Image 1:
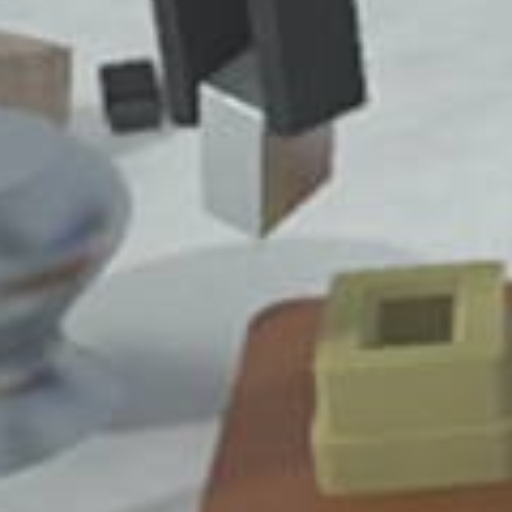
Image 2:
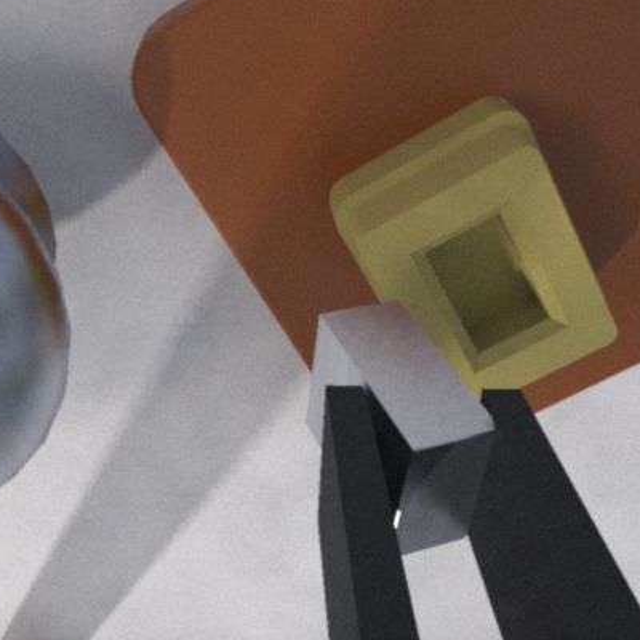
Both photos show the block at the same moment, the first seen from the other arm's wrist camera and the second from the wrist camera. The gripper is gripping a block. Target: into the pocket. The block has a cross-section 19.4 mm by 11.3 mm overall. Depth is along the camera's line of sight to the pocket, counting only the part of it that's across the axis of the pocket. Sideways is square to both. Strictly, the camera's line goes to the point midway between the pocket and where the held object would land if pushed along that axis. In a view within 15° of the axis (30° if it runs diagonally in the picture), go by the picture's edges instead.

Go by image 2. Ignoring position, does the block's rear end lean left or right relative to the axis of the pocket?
right
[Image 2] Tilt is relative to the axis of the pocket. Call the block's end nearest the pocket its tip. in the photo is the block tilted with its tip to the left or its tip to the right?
left
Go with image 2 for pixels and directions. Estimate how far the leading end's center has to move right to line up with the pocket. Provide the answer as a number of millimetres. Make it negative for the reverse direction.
22.7
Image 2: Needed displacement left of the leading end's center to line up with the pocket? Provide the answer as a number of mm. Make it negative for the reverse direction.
-22.7
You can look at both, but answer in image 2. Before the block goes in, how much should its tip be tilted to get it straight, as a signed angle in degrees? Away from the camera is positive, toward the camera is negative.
+18.3°
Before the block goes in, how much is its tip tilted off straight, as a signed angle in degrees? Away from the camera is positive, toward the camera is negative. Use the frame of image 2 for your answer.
-18.3°
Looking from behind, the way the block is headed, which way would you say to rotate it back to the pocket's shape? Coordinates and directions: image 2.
Counterclockwise.
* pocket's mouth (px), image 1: (413,312)
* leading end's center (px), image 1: (268,195)
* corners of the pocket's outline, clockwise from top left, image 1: (378,288), (454,282), (450,337), (370,344)
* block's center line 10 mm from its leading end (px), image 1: (269,148)
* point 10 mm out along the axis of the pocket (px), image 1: (406,256)
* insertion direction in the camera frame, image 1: [0.05, 0.90, 0.44]
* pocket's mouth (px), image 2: (491,291)
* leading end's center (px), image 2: (349,362)
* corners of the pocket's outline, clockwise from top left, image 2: (426,258), (503,216), (554,323), (481,359)
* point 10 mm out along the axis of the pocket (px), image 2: (509,320)
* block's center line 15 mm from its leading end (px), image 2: (399,436)
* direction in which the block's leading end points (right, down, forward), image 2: [-0.35, -0.63, 0.69]
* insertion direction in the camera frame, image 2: [-0.04, -0.50, 0.86]
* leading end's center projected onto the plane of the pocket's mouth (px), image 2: (334,305)
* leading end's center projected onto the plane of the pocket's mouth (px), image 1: (284,295)
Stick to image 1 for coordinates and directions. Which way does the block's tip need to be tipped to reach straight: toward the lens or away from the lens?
Toward the lens, by 20.4°.
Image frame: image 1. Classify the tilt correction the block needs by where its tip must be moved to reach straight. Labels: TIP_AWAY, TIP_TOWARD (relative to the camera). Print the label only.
TIP_TOWARD
